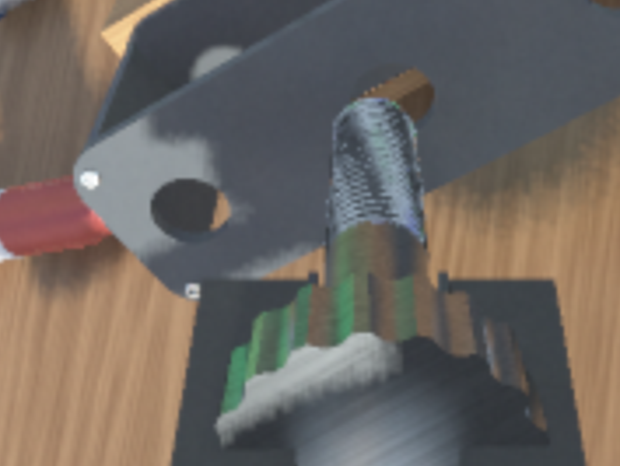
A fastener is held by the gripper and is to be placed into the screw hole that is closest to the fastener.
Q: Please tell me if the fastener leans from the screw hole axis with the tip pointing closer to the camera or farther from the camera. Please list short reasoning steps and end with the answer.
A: Tip at (374, 134)
50 mm back along its center line: (376, 268)
If it were straight, that would be at (374, 305)
The difference has a component of 34.9 px closer to the camera
At about 5.15 px/mm, that's 34.9 / 5.15 = 6.8 mm
Its tail end leans asin(6.8 / 50) = 8° that way, so its tip points farther from the camera
So: Farther
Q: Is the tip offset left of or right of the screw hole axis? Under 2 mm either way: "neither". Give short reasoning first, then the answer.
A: Tip at (374, 134), screw hole at (393, 101)
Gap along the axis ≈ 11.3 mm
Pushed straight in, it lands at (374, 104)
Its miss has a component of 18.8 px left
Scale that way ≈ 5.04 px/mm
Offset = 18.8 / 5.04 = 3.7 mm
So: Left
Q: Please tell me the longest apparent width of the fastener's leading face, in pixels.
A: 76 px
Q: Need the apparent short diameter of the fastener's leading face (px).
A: 69 px
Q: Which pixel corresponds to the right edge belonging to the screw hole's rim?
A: (435, 100)
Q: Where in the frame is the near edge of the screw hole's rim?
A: (392, 63)
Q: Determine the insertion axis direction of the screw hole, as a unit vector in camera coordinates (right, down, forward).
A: [0.00, -0.58, 0.82]
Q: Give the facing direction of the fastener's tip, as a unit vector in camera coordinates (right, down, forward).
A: [-0.01, -0.46, 0.89]
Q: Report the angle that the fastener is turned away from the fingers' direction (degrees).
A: 15°
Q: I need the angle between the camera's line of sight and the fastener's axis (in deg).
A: 24°
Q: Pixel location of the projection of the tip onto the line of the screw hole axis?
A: (393, 131)
